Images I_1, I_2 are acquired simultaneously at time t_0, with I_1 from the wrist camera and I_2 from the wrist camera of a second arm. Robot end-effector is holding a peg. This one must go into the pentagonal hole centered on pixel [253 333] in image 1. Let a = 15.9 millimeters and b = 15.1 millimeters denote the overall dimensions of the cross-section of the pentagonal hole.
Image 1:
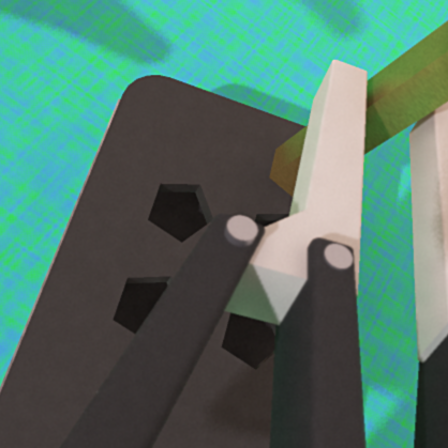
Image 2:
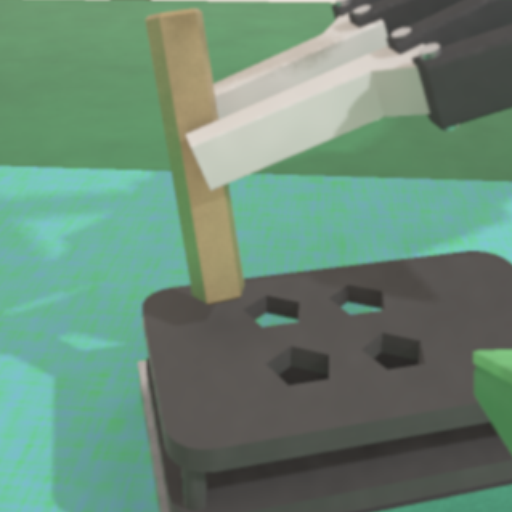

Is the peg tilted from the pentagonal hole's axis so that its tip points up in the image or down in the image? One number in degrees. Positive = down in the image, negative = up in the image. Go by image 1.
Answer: 3
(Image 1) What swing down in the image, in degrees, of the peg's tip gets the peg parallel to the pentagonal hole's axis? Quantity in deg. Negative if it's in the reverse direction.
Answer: -3
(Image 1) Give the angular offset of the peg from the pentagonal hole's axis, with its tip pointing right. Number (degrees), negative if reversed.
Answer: -13
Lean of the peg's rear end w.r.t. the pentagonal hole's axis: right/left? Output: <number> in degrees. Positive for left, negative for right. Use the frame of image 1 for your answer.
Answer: -13
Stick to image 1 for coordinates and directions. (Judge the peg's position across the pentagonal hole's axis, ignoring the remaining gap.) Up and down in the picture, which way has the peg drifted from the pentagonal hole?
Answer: Up
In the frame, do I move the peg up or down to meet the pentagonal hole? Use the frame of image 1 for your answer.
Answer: down
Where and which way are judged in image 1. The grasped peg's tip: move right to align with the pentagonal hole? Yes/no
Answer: No
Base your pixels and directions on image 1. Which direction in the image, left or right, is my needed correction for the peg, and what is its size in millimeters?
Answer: Left, 3.9 mm
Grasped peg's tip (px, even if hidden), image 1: (290, 173)
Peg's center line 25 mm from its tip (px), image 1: (346, 134)
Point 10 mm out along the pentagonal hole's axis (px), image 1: (266, 325)
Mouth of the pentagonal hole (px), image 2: (358, 299)
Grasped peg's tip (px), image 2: (220, 295)
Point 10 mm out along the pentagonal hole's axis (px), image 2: (360, 267)
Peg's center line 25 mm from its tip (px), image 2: (205, 202)
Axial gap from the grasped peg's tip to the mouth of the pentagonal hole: 8.3 mm
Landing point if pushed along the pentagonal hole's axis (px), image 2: (221, 323)
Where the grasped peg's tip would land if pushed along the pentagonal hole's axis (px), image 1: (280, 184)
